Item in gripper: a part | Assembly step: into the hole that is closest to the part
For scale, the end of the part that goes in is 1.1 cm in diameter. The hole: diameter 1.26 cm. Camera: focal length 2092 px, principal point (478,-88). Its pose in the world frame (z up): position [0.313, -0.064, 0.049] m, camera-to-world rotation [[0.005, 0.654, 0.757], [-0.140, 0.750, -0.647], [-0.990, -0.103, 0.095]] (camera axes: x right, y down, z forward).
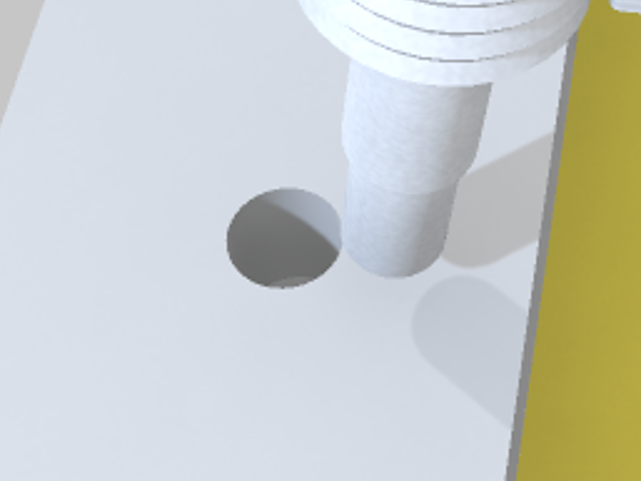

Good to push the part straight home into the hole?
Not yet. Tilt the part's back end 7° to the left and 2° further from the camera, pivoting on its tip. Move the part 11 mm to the left and 5 mm further from the camera. Then guide it straight in.
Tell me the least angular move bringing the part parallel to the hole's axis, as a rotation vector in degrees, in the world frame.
[0, 7, 0]
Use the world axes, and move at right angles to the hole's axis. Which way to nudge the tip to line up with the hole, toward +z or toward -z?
+z
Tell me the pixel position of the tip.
(392,233)
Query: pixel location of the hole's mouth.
(285,237)
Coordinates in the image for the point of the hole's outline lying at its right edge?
(343,230)
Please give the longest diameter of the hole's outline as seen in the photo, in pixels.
118
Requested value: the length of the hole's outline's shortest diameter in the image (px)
99
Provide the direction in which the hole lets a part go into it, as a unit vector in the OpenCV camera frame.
[0.00, 0.65, 0.76]
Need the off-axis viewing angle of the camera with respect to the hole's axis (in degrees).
32
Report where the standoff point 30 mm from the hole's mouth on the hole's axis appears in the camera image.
(261,70)
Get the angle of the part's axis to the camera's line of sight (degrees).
31
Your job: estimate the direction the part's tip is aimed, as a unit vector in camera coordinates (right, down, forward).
[-0.12, 0.63, 0.76]
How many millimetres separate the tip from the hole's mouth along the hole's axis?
6 mm
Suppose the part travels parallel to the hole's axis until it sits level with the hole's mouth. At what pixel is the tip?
(394,266)
